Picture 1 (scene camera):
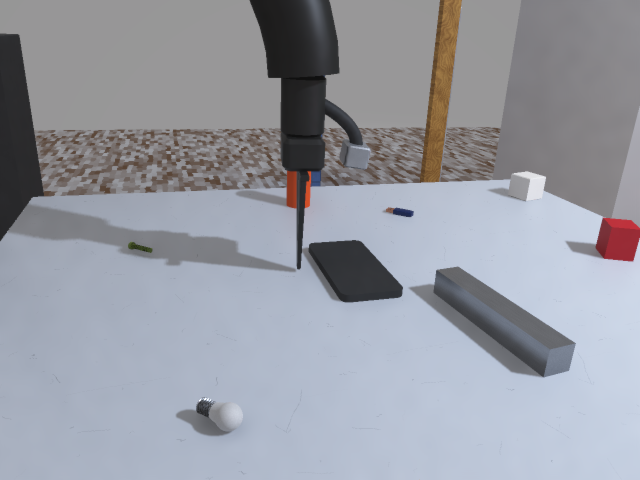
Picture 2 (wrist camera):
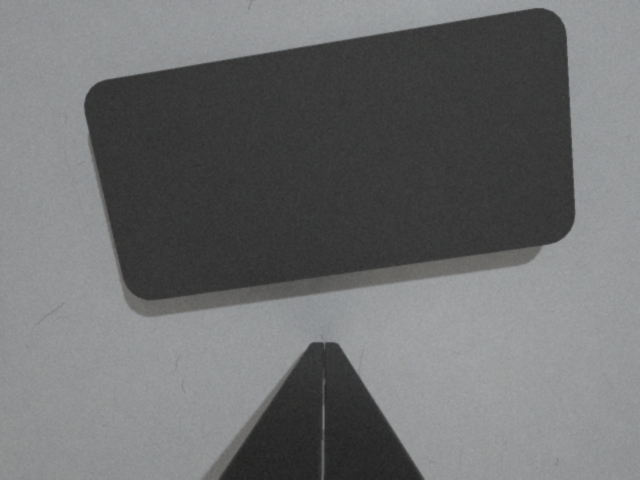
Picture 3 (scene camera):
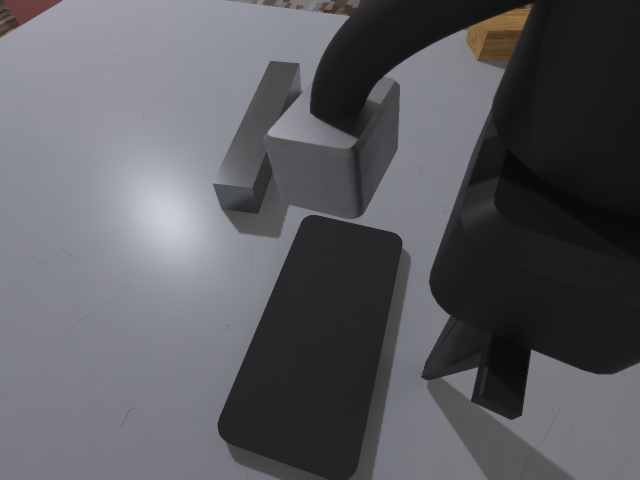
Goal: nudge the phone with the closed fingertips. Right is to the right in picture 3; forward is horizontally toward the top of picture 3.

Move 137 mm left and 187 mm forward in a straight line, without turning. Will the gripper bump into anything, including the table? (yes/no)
yes
